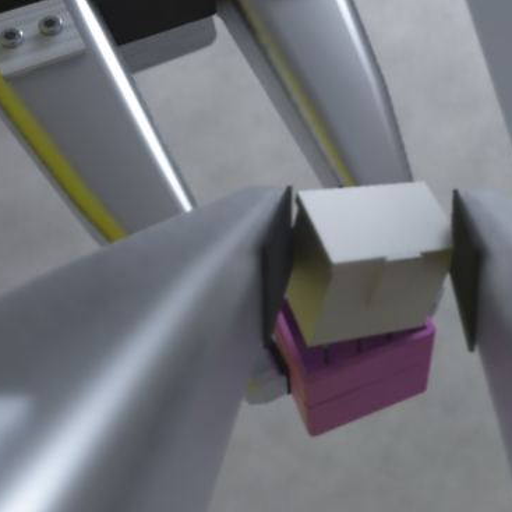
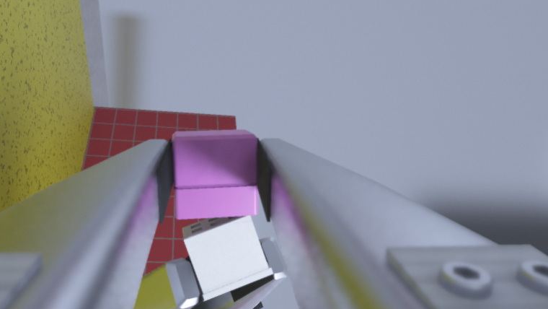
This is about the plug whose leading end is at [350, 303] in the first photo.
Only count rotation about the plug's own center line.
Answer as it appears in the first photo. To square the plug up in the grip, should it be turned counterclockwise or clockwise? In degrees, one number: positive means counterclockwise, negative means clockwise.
-25
